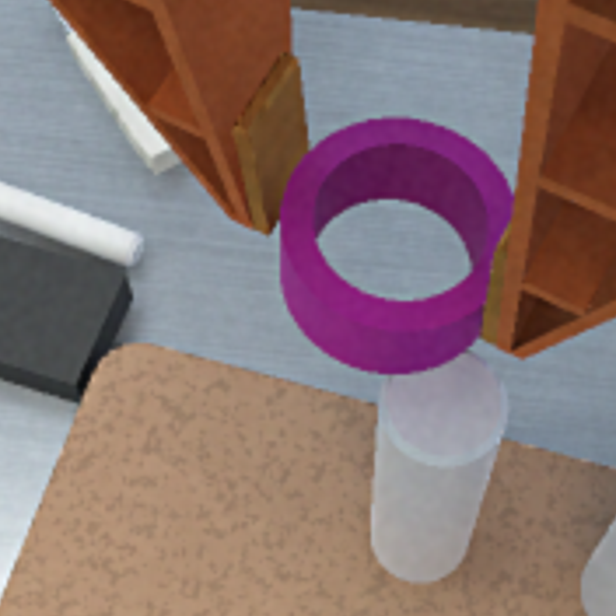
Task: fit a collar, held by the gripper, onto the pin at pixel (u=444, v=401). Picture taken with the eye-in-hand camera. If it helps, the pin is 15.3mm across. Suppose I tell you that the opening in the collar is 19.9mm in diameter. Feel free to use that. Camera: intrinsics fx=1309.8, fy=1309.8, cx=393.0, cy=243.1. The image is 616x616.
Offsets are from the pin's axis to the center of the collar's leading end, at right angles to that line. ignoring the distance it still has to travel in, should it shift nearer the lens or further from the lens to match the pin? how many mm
nearer the lens, 15.6 mm
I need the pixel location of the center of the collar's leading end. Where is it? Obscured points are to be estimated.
(390, 271)
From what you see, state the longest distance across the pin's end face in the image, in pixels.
114 px
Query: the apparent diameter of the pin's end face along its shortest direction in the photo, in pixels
106 px
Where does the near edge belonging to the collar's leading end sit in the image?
(376, 374)
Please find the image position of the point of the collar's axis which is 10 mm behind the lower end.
(398, 234)
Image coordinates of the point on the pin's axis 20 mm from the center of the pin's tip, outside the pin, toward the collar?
(457, 330)
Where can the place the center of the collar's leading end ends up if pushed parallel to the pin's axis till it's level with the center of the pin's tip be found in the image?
(390, 274)
